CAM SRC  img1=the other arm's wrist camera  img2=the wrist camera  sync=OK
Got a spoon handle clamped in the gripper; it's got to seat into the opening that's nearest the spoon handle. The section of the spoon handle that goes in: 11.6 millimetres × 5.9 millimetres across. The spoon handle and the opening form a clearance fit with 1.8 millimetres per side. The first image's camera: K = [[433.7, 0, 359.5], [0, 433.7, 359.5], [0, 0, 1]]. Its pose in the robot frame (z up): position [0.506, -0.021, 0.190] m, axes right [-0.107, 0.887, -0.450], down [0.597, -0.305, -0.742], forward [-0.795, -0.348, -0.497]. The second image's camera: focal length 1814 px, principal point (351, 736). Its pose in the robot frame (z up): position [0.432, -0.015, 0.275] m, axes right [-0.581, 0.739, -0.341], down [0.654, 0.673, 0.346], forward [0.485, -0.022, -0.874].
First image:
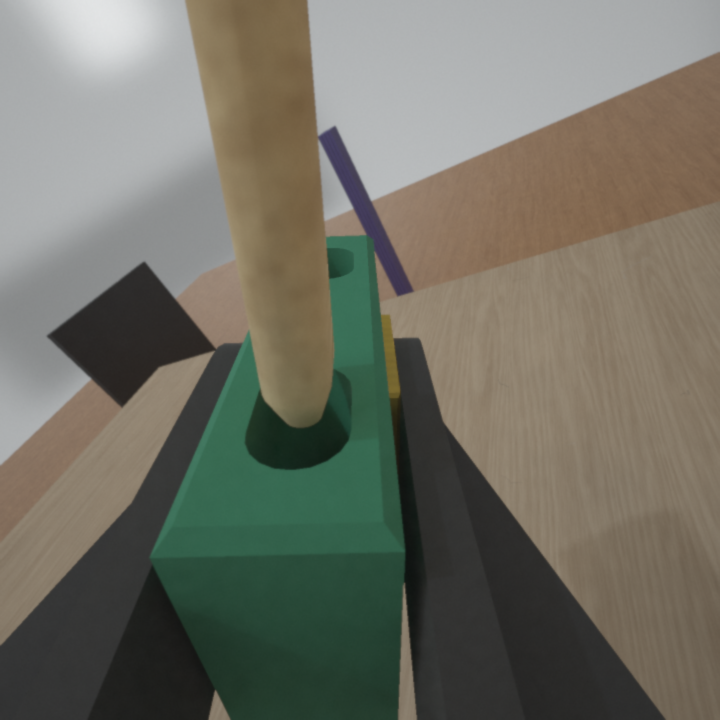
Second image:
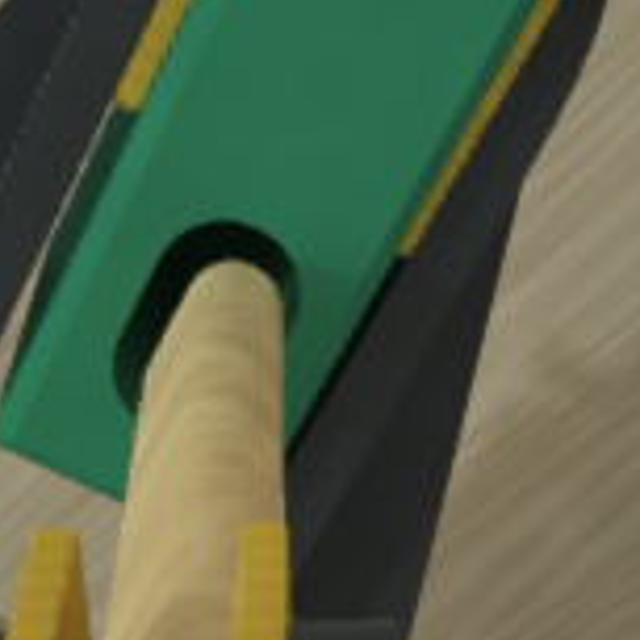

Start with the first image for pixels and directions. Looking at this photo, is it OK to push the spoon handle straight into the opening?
Yes. It's lined up and straight, so push it straight in.
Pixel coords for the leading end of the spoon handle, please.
(305, 403)
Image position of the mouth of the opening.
(302, 409)
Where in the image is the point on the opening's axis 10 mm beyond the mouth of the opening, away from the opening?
(289, 314)
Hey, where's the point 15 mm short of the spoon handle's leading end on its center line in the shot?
(285, 250)
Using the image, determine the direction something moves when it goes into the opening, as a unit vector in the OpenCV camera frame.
[0.03, 0.84, 0.54]
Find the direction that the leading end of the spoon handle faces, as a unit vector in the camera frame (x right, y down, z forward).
[0.03, 0.84, 0.55]
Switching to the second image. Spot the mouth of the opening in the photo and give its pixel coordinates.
(205, 332)
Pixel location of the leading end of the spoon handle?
(214, 325)
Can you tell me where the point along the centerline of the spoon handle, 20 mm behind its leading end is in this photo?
(203, 460)
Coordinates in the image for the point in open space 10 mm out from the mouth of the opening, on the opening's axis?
(200, 394)
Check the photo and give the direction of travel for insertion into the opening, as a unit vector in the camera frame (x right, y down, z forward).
[-0.04, -0.55, 0.83]
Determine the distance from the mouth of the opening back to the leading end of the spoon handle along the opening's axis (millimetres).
0.2
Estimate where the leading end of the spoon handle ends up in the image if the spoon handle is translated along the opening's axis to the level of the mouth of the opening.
(214, 324)
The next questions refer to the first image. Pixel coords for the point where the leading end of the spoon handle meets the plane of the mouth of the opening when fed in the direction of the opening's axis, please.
(305, 404)
